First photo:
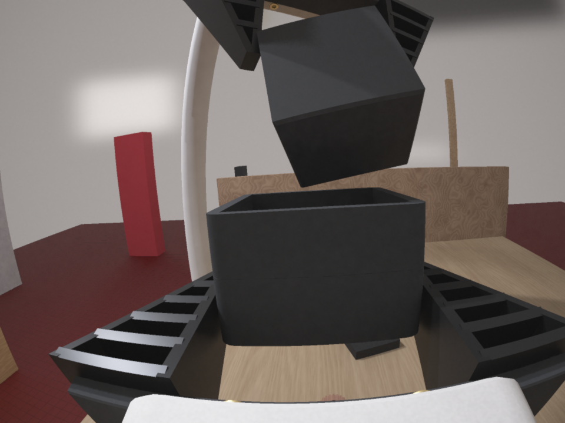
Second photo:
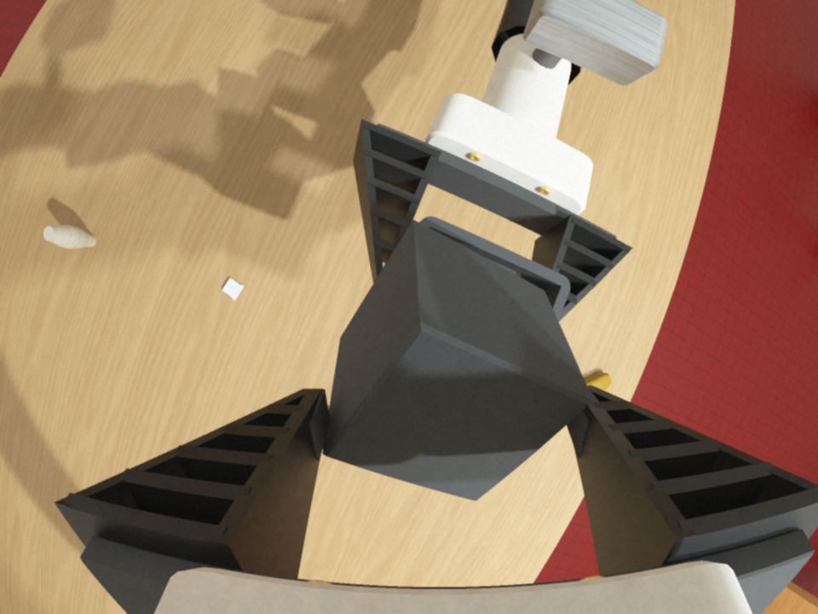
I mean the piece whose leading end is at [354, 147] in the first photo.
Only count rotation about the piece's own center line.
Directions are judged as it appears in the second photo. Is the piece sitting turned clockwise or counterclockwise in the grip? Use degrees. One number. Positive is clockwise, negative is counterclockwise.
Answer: +33

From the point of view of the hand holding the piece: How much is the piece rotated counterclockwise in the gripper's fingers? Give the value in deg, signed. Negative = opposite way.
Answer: -33
